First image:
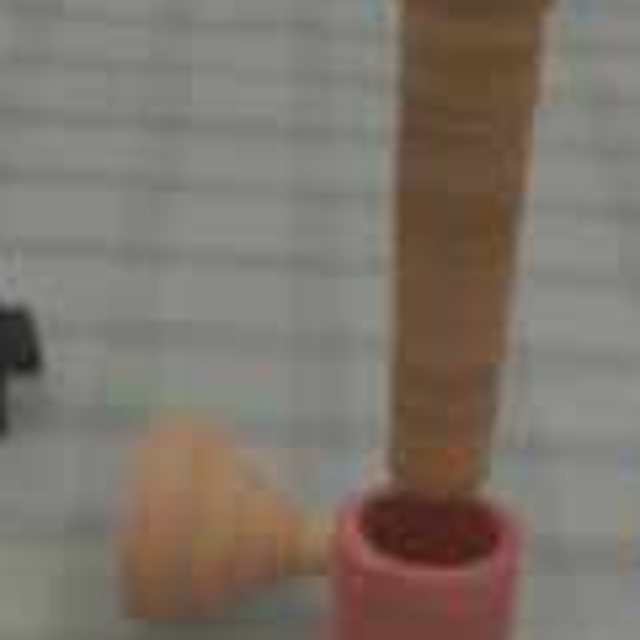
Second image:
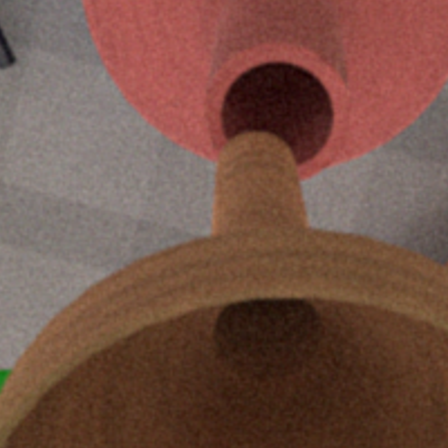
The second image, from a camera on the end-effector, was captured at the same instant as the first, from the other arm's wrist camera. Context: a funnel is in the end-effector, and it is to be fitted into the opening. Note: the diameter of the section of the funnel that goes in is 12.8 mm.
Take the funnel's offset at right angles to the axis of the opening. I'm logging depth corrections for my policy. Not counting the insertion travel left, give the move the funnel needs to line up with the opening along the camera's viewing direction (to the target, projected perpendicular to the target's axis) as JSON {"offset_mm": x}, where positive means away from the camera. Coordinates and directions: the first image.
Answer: {"offset_mm": -7}
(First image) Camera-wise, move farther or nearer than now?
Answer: Nearer
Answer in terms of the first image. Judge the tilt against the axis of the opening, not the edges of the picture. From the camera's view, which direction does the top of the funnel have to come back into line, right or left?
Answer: Right
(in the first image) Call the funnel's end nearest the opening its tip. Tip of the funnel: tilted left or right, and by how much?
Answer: Right by 2°
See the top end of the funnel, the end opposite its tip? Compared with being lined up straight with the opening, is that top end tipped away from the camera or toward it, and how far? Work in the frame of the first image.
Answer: Toward the camera, 2 degrees.
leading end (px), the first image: (438, 471)
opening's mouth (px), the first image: (430, 527)
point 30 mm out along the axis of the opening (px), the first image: (464, 242)
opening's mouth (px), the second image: (277, 117)
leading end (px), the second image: (256, 169)
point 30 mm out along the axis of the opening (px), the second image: (275, 210)
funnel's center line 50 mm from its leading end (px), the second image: (269, 352)
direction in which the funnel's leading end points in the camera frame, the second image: [-0.04, -0.49, 0.87]
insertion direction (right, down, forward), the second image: [0.01, -0.50, 0.86]
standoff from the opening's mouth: 3 mm
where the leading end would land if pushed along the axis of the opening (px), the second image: (256, 162)
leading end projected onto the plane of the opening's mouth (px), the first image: (435, 493)
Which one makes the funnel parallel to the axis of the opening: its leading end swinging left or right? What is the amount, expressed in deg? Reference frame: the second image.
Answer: right, 3°
